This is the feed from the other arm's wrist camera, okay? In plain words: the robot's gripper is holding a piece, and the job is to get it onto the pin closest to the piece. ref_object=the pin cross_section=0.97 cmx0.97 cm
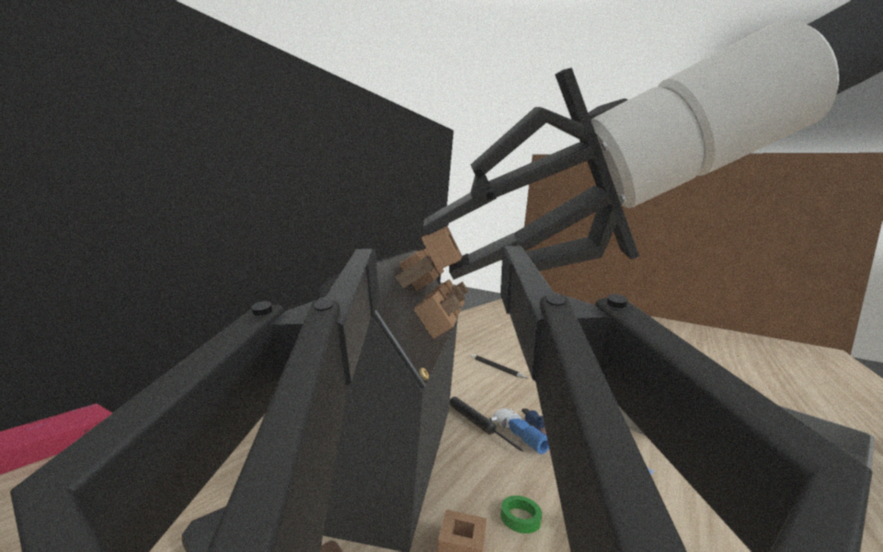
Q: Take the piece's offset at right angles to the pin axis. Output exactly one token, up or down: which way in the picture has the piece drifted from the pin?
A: up

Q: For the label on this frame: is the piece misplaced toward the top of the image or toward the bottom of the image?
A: Top

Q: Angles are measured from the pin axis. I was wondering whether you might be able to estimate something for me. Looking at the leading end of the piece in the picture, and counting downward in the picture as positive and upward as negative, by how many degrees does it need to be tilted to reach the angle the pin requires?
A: +7°

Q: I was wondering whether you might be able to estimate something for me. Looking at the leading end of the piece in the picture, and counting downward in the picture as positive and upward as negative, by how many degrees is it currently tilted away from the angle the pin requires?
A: -7°

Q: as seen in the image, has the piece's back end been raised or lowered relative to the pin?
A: it's been lowered.
